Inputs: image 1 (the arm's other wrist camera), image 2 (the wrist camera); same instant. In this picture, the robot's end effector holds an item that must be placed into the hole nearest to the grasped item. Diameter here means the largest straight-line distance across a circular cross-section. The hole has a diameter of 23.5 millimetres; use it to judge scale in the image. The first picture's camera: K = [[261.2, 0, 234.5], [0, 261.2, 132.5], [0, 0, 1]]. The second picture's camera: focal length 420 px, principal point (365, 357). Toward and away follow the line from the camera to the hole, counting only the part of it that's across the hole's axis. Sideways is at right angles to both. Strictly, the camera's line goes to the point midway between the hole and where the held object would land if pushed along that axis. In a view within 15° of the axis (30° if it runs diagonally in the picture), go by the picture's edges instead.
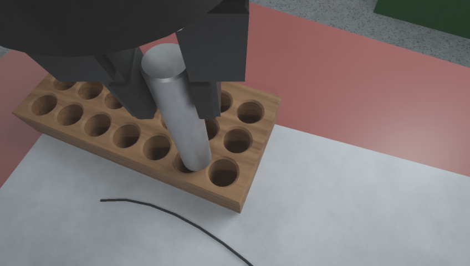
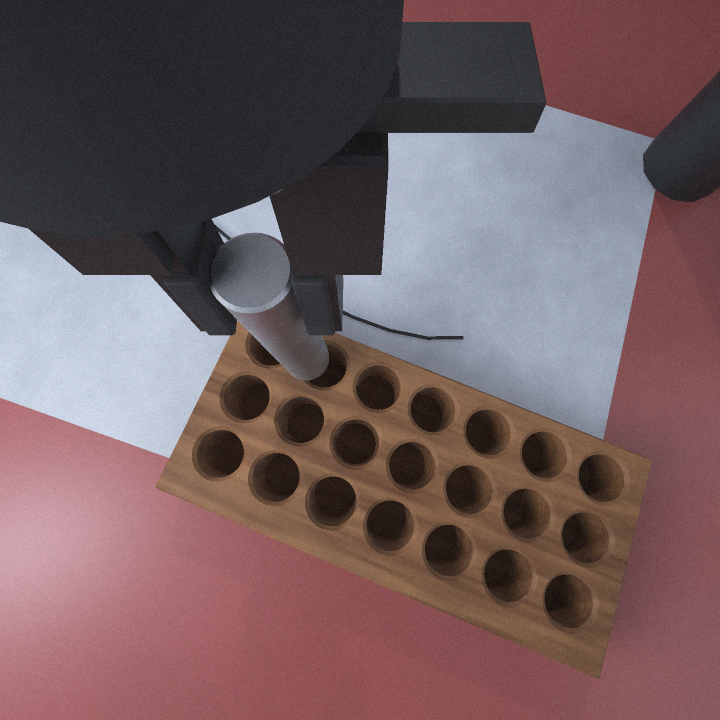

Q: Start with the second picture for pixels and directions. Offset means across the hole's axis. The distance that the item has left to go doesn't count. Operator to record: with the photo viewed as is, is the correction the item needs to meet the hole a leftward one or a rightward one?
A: Rightward
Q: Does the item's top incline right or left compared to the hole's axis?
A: Left
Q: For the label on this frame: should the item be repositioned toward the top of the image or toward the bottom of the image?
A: Bottom
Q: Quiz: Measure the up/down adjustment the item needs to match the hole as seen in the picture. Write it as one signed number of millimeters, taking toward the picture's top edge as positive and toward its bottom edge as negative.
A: -1.9 mm
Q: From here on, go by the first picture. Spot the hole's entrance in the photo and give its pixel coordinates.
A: (188, 158)
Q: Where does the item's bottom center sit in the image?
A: (197, 158)
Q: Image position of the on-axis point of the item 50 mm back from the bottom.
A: (187, 127)
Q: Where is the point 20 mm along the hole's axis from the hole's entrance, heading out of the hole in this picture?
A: (183, 148)
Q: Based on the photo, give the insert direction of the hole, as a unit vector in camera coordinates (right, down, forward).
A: [0.03, 0.48, 0.88]
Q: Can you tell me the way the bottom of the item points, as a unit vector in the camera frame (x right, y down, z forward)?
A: [0.00, 0.47, 0.88]
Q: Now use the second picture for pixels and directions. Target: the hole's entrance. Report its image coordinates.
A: (324, 364)
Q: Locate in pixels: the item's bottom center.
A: (307, 358)
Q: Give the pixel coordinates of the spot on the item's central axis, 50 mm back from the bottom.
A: (289, 331)
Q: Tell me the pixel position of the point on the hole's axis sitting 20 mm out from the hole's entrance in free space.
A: (321, 356)
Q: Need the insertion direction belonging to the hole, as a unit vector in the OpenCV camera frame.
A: [-0.03, 0.21, 0.98]
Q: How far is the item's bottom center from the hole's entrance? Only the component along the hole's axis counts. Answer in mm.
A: 6.0 mm
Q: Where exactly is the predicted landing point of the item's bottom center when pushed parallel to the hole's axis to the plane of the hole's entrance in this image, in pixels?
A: (308, 361)
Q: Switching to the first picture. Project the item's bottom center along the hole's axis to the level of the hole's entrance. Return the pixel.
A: (198, 160)
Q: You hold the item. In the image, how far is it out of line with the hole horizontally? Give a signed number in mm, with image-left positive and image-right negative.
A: -6.8 mm
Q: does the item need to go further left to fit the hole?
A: yes
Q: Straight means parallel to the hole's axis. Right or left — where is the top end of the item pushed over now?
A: It is pushed over to the right.
